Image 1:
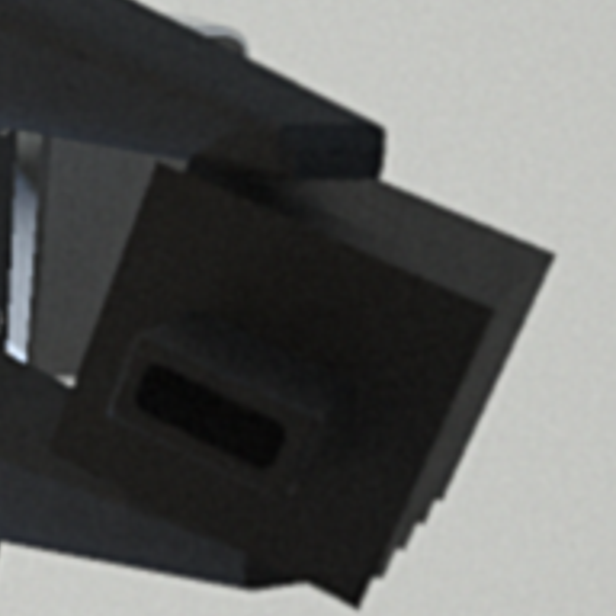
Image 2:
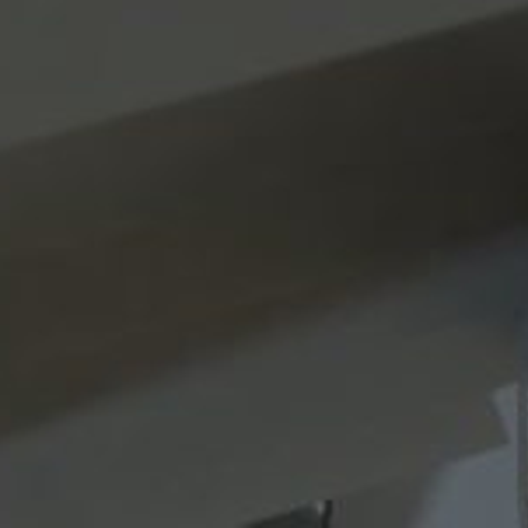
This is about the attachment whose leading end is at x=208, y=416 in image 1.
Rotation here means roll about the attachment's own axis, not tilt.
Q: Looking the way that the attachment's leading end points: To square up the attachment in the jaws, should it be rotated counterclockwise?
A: No

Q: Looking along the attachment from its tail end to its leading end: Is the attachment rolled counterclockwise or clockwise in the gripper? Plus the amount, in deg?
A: Counterclockwise, 18°

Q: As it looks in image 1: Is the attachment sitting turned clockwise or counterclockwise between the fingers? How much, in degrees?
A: Clockwise, 18°

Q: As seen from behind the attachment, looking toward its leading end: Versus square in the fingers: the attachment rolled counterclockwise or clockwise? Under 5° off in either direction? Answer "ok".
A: Counterclockwise
